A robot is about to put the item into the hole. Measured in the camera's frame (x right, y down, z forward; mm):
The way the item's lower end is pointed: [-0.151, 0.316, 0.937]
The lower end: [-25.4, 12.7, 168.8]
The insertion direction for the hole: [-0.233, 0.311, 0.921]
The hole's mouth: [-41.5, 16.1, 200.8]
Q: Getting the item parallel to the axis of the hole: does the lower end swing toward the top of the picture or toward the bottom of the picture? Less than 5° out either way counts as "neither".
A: neither

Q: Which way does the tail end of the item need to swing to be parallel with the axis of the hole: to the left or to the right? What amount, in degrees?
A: 5° right

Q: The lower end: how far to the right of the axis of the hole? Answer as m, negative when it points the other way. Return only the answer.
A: 0.008

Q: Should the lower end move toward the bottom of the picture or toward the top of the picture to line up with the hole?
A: Up
